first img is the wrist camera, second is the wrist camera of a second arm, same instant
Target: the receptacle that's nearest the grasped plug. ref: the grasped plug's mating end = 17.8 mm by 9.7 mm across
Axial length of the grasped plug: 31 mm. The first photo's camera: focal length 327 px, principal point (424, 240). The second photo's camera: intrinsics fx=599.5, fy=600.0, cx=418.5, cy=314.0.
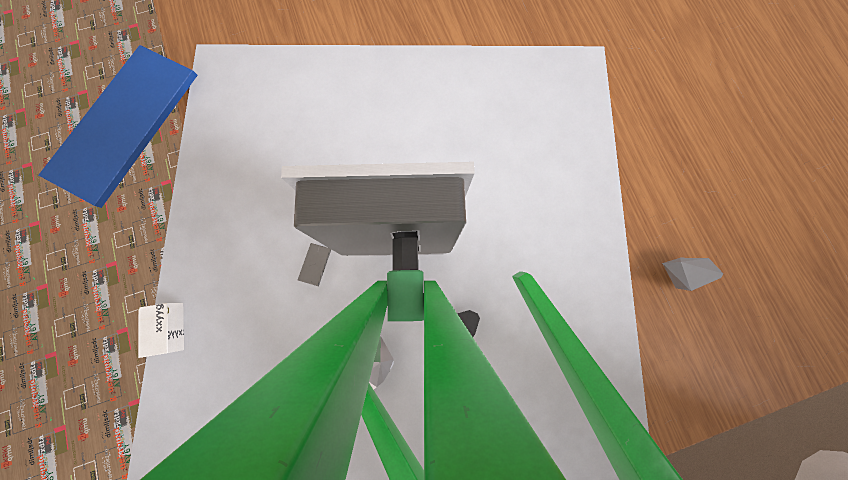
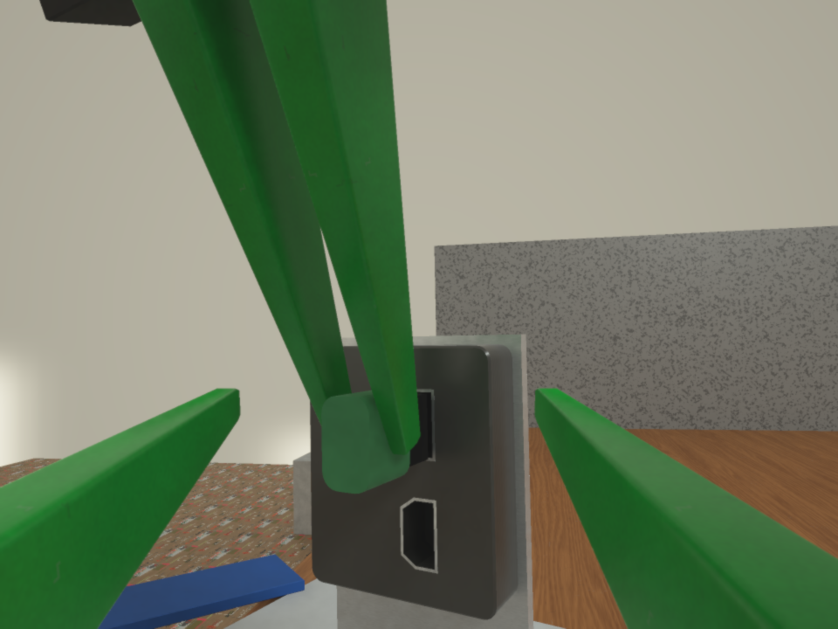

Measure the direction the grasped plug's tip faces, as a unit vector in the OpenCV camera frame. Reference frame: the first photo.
[-0.02, -0.98, 0.19]
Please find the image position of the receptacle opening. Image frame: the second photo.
(416, 424)
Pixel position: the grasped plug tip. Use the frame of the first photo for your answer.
(405, 241)
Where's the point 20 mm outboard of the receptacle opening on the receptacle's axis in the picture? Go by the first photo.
(406, 285)
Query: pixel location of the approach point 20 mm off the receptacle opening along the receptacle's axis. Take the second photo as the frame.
(377, 435)
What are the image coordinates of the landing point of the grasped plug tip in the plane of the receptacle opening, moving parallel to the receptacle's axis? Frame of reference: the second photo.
(416, 424)
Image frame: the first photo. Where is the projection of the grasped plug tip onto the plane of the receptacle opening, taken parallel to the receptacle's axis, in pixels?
(405, 236)
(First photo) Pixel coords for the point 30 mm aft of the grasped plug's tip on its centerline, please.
(406, 316)
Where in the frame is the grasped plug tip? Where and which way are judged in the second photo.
(412, 425)
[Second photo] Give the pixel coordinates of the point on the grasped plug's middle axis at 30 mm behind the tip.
(348, 443)
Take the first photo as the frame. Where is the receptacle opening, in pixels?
(405, 236)
